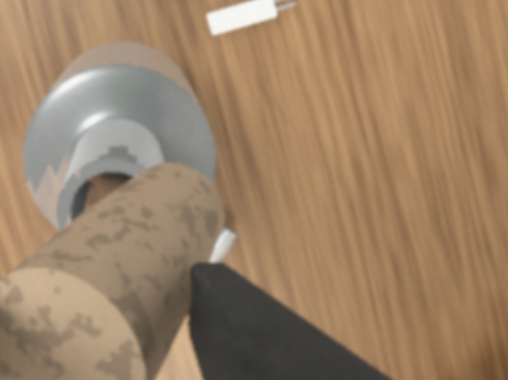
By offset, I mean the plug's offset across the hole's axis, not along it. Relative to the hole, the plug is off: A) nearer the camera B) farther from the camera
A
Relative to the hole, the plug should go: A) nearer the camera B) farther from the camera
B
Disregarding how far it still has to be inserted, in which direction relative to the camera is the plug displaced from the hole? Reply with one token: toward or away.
toward
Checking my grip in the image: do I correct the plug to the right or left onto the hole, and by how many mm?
Left, 12.0 mm
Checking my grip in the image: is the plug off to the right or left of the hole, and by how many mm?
Right, 12.0 mm
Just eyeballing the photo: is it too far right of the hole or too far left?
It's too far right.
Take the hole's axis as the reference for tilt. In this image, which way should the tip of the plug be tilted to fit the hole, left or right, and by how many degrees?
Left, 21 degrees
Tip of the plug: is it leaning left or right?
Right.
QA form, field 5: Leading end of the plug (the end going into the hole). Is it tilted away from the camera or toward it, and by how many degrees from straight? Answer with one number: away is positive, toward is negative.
-4°
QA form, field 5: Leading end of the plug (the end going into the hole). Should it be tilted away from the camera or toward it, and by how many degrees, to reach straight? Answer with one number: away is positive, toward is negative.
4°
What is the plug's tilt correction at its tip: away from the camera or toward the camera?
The tip needs 4° away from the camera.
